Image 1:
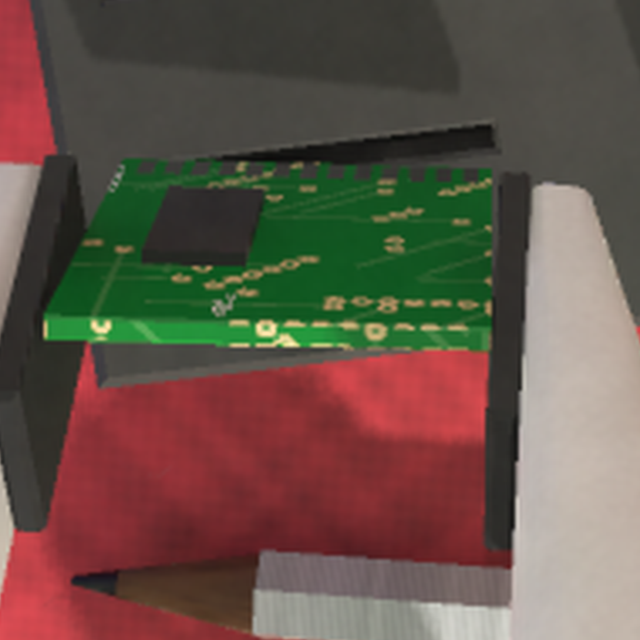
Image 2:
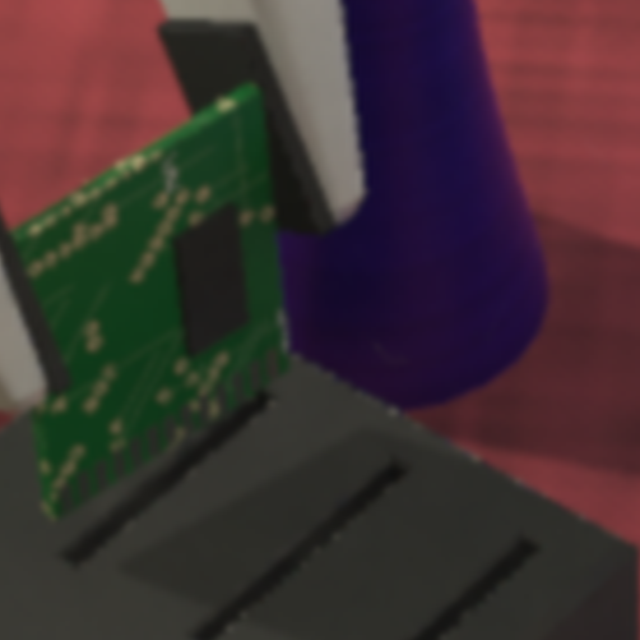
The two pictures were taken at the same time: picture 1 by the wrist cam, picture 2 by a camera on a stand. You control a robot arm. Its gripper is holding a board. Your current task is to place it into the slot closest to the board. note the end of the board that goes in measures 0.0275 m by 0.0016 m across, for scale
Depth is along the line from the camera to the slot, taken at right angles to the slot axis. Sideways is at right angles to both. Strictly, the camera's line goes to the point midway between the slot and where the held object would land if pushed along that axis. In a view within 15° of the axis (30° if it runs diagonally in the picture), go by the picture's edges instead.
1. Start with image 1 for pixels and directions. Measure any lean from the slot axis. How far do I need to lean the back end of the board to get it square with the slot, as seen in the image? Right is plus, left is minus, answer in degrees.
-2°
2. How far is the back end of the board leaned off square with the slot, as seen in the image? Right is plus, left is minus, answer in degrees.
2°
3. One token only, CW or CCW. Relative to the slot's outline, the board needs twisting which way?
CCW
